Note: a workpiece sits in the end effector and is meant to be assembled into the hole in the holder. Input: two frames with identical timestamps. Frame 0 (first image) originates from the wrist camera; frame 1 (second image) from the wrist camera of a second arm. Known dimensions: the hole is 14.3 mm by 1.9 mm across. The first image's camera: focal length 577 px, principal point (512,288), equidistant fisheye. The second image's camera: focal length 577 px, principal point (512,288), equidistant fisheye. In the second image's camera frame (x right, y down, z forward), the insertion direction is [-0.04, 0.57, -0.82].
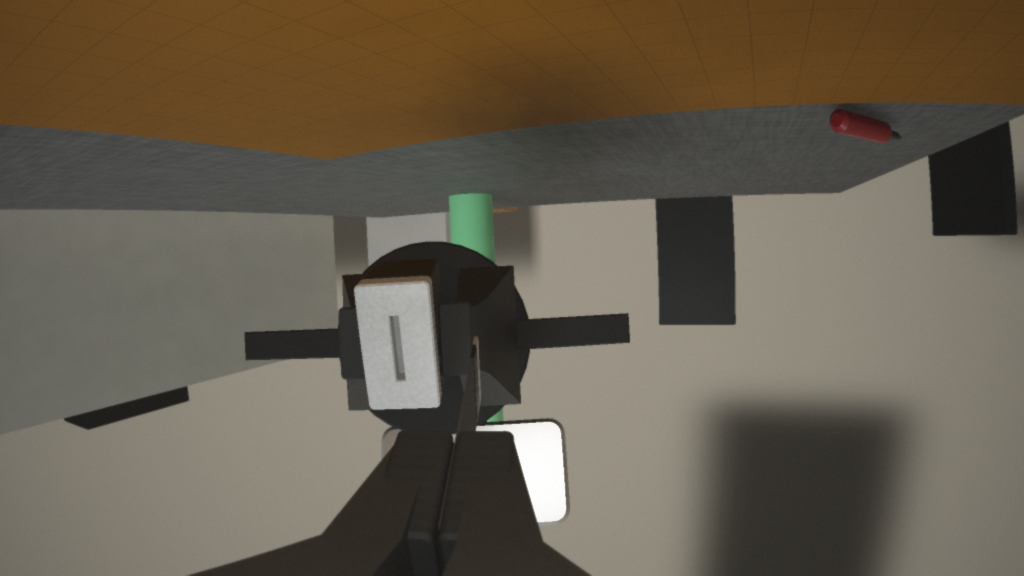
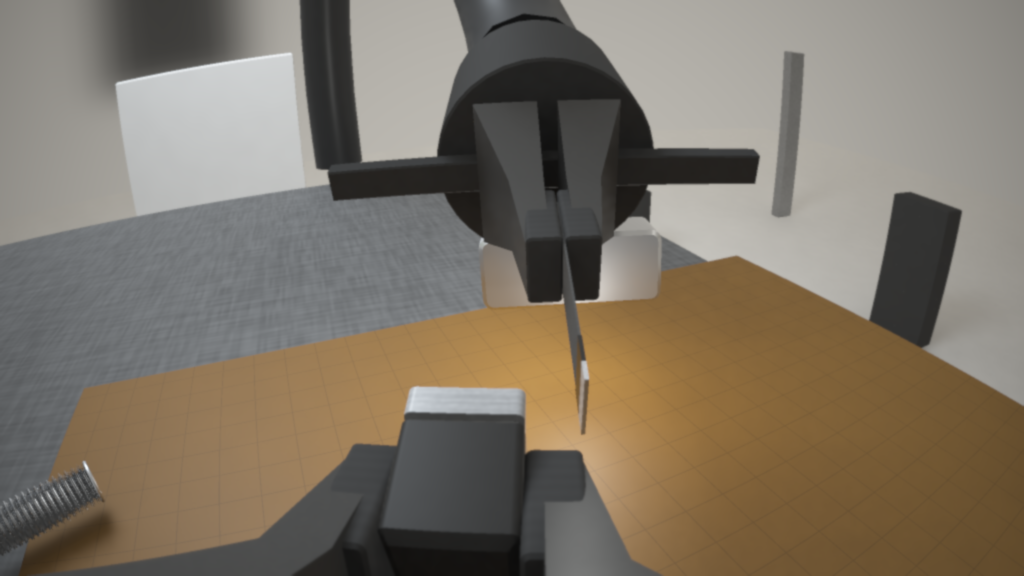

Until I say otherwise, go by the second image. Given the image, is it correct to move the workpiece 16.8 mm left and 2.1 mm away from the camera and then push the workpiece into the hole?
Not yet. Tilt the workpiece's tail end 3.2 deg right and 2.4 deg away from the camera, pivoting on its tip. Then make that move, and slide it straight in.

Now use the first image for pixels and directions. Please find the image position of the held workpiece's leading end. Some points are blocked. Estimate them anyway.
(477,367)

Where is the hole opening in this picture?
(397,348)

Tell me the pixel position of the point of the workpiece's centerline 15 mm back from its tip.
(471,404)

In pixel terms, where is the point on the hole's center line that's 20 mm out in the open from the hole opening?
(380,388)

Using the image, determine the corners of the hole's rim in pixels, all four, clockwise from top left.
(389,316), (398,315), (405,380), (396,380)

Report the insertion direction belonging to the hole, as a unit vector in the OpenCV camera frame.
[-0.04, -0.25, 0.97]

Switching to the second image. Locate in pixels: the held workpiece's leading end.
(584,408)

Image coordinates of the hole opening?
(473,452)

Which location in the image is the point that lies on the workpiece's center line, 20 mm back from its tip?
(572,325)

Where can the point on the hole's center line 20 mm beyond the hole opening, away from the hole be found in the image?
(483,363)

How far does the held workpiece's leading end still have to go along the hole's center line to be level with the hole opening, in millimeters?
7.6 mm

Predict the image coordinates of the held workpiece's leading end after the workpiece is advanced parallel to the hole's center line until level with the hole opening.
(587,445)

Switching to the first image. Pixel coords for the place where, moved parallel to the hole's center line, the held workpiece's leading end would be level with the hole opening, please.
(478,353)

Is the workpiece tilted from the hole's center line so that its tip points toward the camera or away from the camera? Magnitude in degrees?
3.3 deg toward
